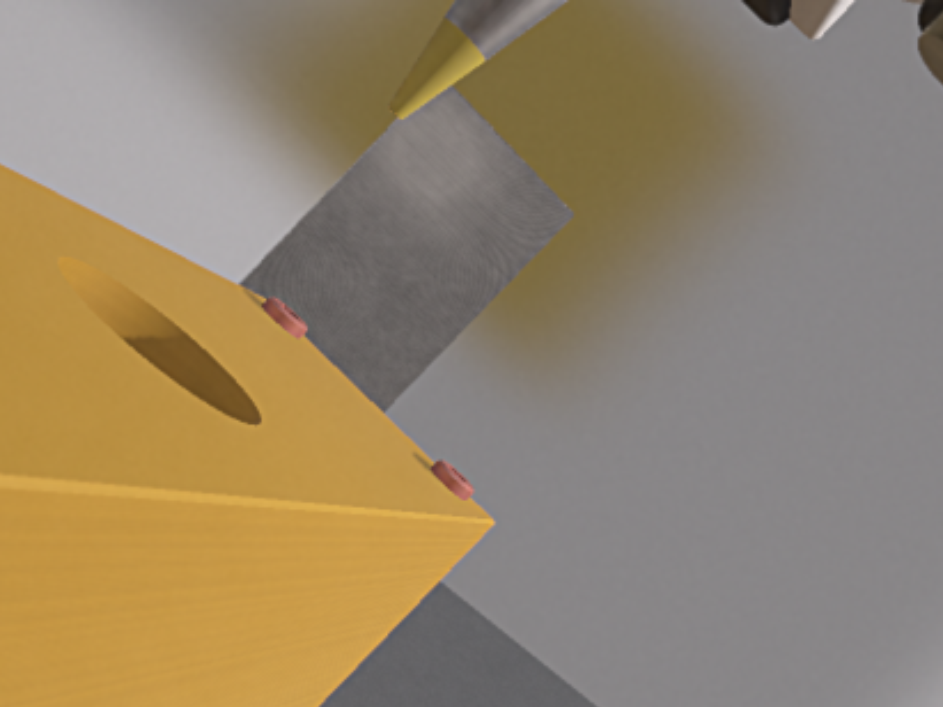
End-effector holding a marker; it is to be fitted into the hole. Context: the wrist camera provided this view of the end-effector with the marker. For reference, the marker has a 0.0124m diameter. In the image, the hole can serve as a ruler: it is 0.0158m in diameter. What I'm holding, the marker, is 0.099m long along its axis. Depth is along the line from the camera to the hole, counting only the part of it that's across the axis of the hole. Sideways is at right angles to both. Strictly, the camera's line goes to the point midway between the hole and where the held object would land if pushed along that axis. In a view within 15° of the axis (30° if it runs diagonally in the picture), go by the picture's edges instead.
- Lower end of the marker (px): [394, 113]
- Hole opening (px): [165, 342]
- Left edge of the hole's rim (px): [61, 257]
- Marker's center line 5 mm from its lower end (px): [445, 59]
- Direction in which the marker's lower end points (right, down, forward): [-0.69, 0.72, 0.00]
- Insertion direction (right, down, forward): [-0.69, 0.72, 0.00]
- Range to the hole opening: 9.1 cm
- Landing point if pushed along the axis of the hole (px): [172, 343]
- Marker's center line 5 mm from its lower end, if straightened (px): [445, 60]
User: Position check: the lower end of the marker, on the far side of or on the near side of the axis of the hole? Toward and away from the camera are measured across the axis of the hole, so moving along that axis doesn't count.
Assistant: Far side
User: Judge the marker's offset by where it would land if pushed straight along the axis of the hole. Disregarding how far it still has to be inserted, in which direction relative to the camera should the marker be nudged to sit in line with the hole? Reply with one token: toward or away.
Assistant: toward
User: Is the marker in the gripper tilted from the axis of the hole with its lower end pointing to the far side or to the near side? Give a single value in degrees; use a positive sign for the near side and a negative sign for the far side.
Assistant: 0.3
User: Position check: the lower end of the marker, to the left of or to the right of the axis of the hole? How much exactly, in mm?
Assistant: Right, 0.4 mm
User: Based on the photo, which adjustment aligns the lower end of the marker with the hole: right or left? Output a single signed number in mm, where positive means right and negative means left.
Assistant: -0.4
